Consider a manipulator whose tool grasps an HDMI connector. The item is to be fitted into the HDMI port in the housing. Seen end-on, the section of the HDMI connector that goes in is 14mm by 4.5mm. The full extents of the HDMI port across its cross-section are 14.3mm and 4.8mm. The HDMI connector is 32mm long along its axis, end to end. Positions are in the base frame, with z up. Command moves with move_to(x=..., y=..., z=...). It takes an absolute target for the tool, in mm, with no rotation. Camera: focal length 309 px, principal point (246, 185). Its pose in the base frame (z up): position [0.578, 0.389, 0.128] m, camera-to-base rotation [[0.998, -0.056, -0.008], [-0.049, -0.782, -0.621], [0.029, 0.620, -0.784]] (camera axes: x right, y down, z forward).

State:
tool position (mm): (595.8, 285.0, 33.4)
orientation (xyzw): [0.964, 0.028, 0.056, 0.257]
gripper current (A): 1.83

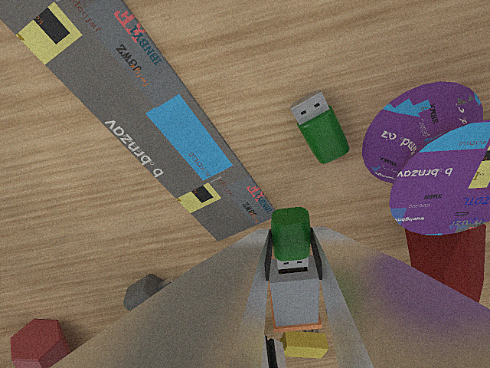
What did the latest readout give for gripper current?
1.83 A
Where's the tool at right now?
(595.8, 285.0, 33.4)
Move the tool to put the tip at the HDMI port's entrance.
move_to(x=596.7, y=277.5, z=30.3)
